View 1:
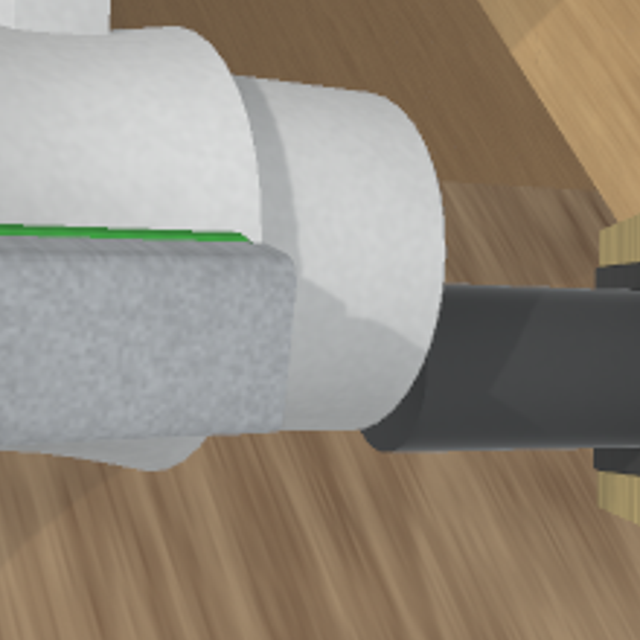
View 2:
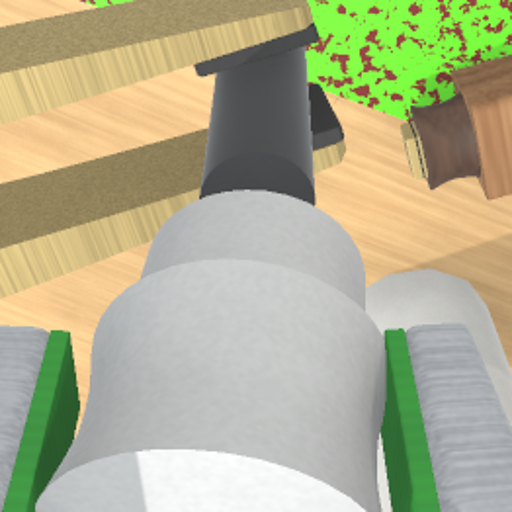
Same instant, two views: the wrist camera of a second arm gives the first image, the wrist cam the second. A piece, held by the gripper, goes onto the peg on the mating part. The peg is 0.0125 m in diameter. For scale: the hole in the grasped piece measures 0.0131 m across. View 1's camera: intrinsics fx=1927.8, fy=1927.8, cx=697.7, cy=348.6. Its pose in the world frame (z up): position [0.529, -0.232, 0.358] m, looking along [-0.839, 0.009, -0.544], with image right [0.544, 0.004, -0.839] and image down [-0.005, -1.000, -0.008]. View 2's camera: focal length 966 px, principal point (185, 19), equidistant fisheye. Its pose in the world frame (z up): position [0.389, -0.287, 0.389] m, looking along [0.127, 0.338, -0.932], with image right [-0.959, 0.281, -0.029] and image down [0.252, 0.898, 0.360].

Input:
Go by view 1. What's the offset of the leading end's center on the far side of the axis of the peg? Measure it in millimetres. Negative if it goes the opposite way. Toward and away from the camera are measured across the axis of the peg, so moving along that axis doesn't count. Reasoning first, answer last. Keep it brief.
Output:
View 1: leading end at (354, 262), peg at (385, 367)
View 2: leading end at (255, 278), peg at (257, 202)
Let g be the gap along the axis, d the offset away from view 1's camera, and s the offset downward in view 1
s ≈ -7.5 mm
In view 1 it looks 2.2 mm out along the axis: 0.89 g + 0.46 d + 0.01 s = 2.2
In view 2 it looks 0.1 mm across the axis (right is positive): 0.97 d - 0.25 s = 0.1
Solving: g = 3.5 mm, d = -1.8 mm
So: -1.8
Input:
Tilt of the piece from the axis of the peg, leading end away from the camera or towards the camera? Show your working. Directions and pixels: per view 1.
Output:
If it were straight, the piece would be seen about 64° from end-on
It's seen about 59° from end-on
Its rear end leans 64 - 59 = 5° towards the camera, so its leading end points away from the camera
So: Away
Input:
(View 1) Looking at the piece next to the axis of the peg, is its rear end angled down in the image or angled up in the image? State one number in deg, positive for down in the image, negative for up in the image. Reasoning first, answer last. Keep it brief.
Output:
Leading end at (354, 262)
10 mm back along its center line: (225, 253)
If it were straight, that would be at (220, 256)
The difference has a component of 2.6 px up in the image
At about 14.8 px/mm, that's 2.6 / 14.8 = 0.2 mm
Its rear end leans asin(0.2 / 10) = 1° that way, so its leading end points down in the image
So: -1
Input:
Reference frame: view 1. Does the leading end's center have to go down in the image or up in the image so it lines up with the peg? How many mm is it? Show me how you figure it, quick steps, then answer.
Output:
Leading end at (354, 262), peg at (385, 367)
Gap along the axis ≈ 3.5 mm
Pushed straight on, it lands at (399, 263)
Its miss has a component of 103.6 px up in the image
Scale that way ≈ 13.83 px/mm
Offset = 103.6 / 13.83 = 7.5 mm
So: Down, 7.5 mm
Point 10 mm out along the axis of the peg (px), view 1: (256, 366)
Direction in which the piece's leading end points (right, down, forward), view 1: [0.76, 0.03, 0.65]
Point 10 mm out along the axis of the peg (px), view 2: (255, 256)
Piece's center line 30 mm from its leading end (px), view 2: (220, 496)
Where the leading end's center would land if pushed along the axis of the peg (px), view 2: (256, 259)
